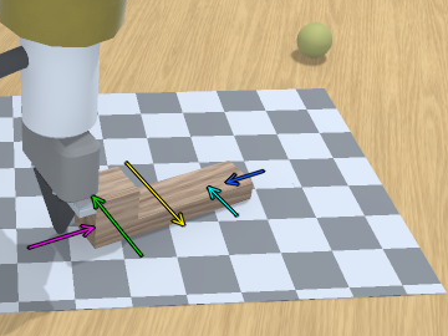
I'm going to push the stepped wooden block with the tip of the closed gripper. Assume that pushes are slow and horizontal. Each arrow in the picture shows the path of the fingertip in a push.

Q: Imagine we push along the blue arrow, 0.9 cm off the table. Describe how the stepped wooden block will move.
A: It slides along with almost no turn.
